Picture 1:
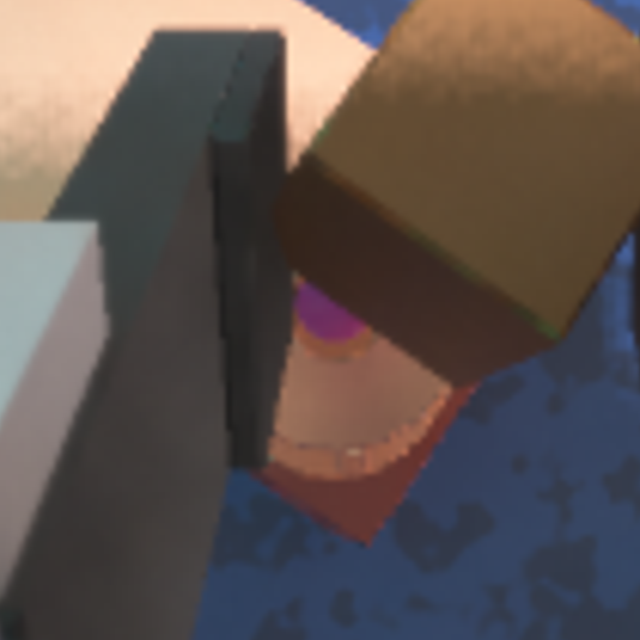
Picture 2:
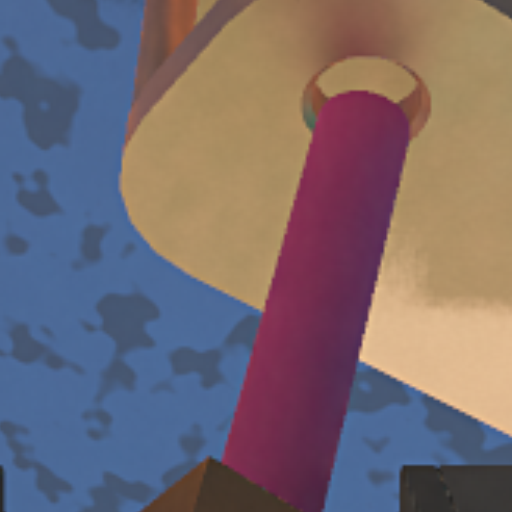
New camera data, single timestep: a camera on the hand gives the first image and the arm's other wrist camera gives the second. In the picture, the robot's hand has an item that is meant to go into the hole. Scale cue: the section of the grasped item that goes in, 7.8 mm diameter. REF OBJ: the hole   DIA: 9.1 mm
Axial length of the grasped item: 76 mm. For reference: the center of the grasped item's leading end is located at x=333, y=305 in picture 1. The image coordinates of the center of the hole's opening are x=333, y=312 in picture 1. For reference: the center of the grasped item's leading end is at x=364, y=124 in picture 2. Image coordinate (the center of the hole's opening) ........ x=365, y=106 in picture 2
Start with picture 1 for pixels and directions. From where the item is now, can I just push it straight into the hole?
Not yet. Swing the item's rear end 8.4 degrees to the left and 2.7 degrees toward the top of the picture, pivoting on its tip. Then slide it straight in.

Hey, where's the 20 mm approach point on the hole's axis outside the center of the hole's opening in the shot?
x=332, y=271

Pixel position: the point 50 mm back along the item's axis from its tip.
x=430, y=210

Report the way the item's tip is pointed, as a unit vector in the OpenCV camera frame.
[-0.22, 0.25, 0.94]

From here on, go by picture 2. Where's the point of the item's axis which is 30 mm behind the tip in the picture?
x=295, y=394

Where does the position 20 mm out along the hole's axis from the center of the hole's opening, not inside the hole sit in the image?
x=359, y=290

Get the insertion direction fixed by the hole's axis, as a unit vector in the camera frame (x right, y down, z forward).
[0.07, -0.83, 0.55]

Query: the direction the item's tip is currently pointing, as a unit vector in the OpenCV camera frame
[0.22, -0.79, 0.58]

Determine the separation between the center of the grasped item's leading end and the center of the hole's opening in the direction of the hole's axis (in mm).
1.6 mm

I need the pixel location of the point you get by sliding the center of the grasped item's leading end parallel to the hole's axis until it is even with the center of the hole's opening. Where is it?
x=365, y=110

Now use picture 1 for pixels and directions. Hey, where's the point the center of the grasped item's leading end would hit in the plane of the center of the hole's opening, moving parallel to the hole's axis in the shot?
x=333, y=308
